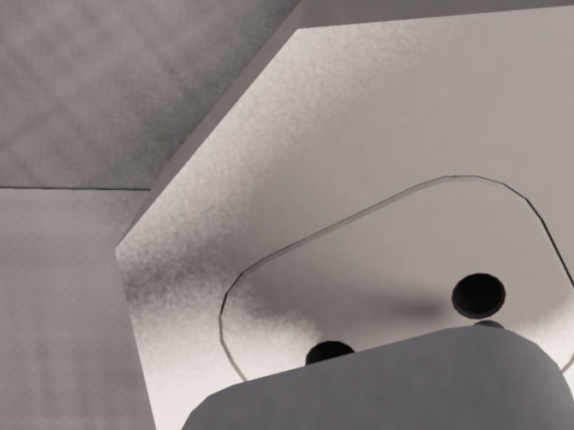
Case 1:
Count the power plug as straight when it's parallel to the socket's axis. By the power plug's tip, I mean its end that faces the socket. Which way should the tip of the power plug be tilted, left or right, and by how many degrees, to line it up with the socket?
Left, 6.3 degrees
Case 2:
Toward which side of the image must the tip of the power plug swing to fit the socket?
Left
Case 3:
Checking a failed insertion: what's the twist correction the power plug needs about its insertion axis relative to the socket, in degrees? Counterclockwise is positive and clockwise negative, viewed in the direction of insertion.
8.1°
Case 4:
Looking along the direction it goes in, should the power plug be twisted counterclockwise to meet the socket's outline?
Yes.
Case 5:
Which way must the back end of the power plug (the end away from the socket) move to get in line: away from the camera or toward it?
Away from the camera
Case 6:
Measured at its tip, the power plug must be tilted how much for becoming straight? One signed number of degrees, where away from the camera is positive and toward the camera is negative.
-7.7°
